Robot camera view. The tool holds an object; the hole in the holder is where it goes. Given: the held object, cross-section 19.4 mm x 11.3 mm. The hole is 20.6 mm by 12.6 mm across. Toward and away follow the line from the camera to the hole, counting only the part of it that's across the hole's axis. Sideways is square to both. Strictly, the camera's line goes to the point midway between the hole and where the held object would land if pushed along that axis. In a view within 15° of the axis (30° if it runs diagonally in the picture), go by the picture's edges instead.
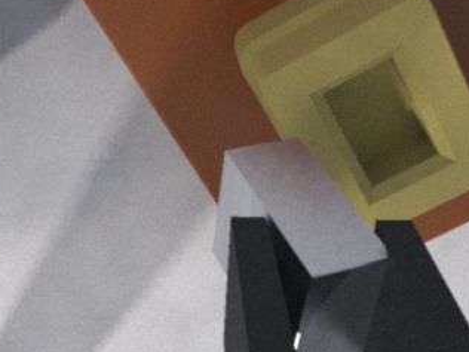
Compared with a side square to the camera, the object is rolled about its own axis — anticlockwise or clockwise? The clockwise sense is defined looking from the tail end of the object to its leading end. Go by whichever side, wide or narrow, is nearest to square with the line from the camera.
clockwise
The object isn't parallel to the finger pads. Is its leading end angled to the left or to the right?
left
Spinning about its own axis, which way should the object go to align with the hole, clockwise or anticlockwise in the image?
It should go anticlockwise.
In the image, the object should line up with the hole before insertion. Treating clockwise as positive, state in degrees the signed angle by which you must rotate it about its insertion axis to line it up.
-32°
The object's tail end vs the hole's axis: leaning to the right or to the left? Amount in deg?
right, 12°
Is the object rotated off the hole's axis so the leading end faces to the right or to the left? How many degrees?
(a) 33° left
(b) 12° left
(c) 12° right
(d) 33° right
b
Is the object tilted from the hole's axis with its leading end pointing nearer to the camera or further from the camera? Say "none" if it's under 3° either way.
nearer
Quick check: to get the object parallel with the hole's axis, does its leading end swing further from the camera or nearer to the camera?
further
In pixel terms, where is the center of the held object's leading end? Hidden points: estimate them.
(252, 195)
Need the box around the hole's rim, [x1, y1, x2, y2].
[324, 60, 442, 192]
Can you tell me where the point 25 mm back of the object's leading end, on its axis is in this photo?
(335, 316)
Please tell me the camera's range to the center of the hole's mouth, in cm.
14.9 cm
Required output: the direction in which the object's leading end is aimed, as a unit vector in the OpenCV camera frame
[-0.35, -0.63, 0.69]
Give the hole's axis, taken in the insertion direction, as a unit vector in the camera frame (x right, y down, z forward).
[-0.04, -0.50, 0.86]
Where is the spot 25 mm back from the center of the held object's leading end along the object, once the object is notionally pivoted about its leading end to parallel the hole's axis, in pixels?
(278, 295)
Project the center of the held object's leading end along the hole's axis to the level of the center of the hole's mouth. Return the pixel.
(239, 142)
